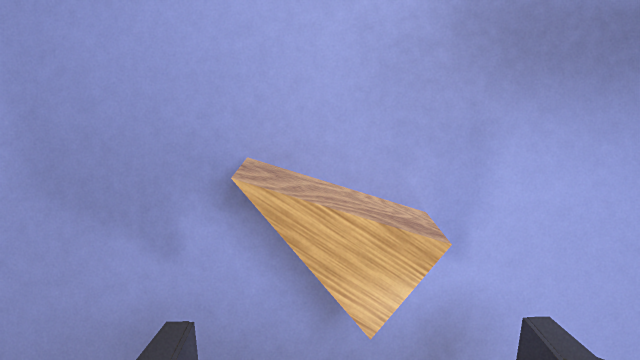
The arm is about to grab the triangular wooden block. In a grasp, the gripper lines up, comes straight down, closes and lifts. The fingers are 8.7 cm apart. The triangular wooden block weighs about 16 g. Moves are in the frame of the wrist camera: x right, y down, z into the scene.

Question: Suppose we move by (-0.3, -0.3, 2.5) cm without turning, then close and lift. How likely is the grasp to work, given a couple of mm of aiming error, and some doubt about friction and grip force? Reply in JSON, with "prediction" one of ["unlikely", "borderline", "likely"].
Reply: {"prediction": "borderline"}
